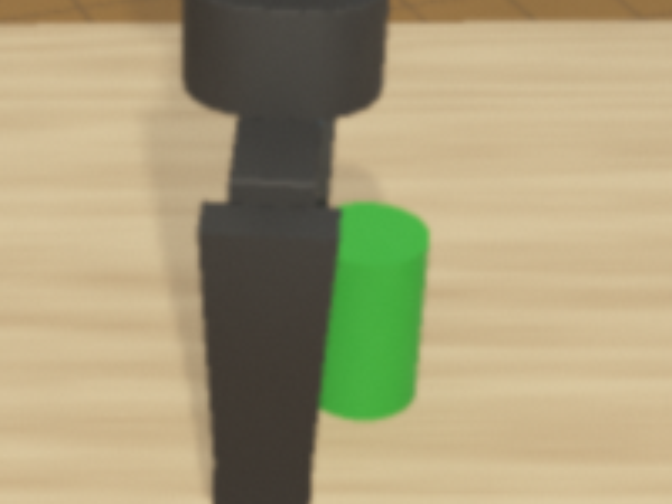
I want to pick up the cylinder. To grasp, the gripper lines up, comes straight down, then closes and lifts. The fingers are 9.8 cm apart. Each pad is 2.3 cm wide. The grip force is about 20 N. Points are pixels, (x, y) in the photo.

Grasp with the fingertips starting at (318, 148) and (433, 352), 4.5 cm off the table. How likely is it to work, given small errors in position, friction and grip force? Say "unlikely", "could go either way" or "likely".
likely
